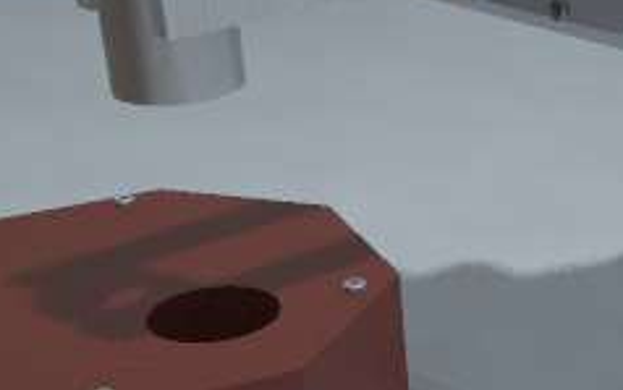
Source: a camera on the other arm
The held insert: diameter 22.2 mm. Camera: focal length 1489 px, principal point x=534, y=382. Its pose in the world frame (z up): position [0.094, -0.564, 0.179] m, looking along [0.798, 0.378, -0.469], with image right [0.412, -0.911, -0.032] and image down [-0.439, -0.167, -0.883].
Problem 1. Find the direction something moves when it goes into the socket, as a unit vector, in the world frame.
[0.00, 0.00, -1.00]
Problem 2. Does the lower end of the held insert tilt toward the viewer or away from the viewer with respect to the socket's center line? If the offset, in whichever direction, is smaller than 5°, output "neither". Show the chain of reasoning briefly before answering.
If it were straight, the held insert would be seen about 74° from end-on
It's seen about 74° from end-on
Its rear end leans 74 - 74 = 0°
=> neither
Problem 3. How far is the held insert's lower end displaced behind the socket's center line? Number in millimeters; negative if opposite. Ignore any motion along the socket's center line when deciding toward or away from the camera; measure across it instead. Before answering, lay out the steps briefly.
Lower end at x=179, y=85, socket at x=213, y=313
Gap along the axis ≈ 42.6 mm
Pushed straight in, it lands at x=213, y=315
Its miss has a component of 2.2 px toward the viewer
Scale that way ≈ 2.28 px/mm
Offset = 2.2 / 2.28 = 1.0 mm
=> -1.0
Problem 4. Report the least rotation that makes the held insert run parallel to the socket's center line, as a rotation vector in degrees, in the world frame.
[0, 0, 0]
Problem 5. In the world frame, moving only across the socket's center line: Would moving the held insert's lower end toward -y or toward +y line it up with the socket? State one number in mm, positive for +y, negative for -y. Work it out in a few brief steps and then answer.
Move to the right ≈ 0.1 mm, along [0.62, -0.78, 0.00]
Move away from the viewer ≈ 0.9 mm, along [0.78, 0.62, 0.00]
y: 0.1 × -0.78 + 0.9 × 0.62 = 0.5 mm
=> 0.5
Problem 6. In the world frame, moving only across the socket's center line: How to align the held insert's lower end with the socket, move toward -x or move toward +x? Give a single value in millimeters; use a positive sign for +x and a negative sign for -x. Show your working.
Move to the right ≈ 0.1 mm, along [0.62, -0.78, 0.00]
Move away from the viewer ≈ 0.9 mm, along [0.78, 0.62, 0.00]
x: 0.1 × 0.62 + 0.9 × 0.78 = 0.8 mm
=> 0.8
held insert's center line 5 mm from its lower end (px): x=175, y=56
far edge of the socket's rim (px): x=209, y=287
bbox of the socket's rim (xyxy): [145, 285, 280, 343]
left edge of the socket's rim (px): x=145, y=322
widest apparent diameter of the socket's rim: 136 px
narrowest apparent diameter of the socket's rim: 55 px
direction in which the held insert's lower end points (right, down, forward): [0.03, 0.88, 0.47]
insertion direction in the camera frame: [0.03, 0.88, 0.47]
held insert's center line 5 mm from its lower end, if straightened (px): x=175, y=56
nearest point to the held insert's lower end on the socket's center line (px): x=179, y=84
